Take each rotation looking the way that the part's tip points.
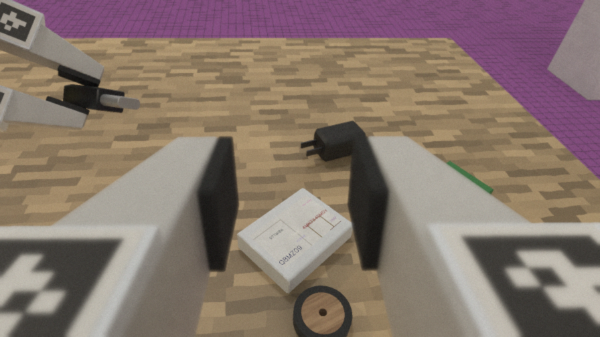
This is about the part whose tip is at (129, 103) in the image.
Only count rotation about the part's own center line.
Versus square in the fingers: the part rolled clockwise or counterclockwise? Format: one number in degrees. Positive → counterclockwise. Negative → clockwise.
-16.4
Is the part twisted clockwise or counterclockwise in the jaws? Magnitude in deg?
Clockwise, 16.4°
